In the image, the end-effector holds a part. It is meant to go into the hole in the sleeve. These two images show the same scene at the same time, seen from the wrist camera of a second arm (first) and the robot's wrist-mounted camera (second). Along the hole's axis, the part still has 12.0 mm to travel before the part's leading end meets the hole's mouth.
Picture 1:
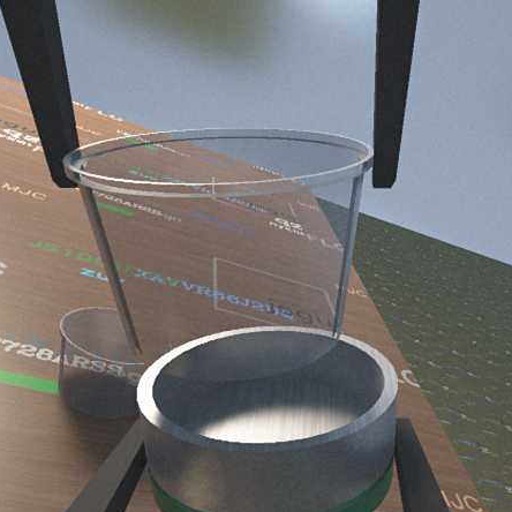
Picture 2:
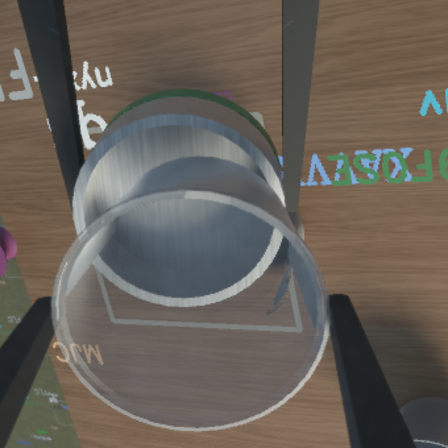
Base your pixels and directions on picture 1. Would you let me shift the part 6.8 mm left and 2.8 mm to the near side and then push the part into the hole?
Not yet. That move goes the wrong way. Swing the part's tail end 2° to the far side, pivoting on its leading end. Move the part 6.8 mm right and 2.8 mm to the near side. Then slide it straight in.
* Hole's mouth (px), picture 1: [269, 377]
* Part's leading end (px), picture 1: [237, 327]
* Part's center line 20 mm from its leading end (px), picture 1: [230, 243]
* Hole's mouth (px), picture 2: [179, 216]
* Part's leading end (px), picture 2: [202, 241]
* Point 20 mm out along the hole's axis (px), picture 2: [172, 250]
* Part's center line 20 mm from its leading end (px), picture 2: [197, 277]
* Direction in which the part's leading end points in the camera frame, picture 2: [0.02, -0.39, 0.92]
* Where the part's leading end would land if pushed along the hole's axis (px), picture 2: [204, 222]
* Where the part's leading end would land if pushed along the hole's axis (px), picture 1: [240, 373]
